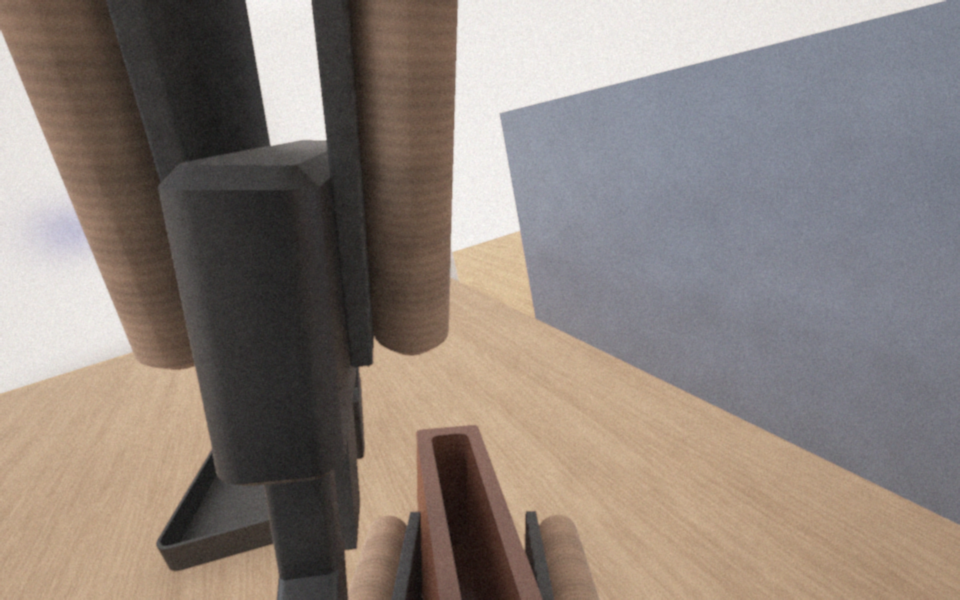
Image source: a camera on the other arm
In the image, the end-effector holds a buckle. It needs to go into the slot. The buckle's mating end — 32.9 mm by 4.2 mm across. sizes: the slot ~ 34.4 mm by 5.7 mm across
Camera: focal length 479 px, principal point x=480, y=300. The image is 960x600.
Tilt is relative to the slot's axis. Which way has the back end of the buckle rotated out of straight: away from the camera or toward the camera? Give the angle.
Toward the camera, 3°

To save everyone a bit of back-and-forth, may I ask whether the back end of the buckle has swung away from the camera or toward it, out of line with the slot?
Toward

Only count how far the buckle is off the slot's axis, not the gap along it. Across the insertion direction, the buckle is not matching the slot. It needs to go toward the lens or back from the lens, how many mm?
Back from the lens, 3 mm.

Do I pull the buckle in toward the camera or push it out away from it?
Push it out away from the camera, 3 mm.

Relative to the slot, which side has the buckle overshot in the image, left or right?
Left
